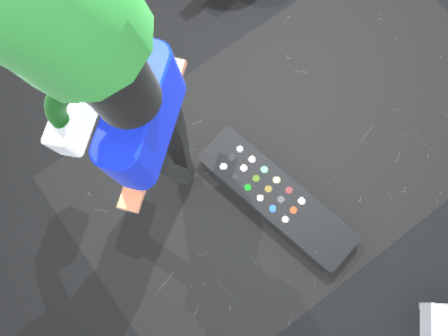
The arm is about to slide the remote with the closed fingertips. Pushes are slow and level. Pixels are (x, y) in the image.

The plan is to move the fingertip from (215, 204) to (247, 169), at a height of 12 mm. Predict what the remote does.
It slides, and turns clockwise by about 20° (seen from above).
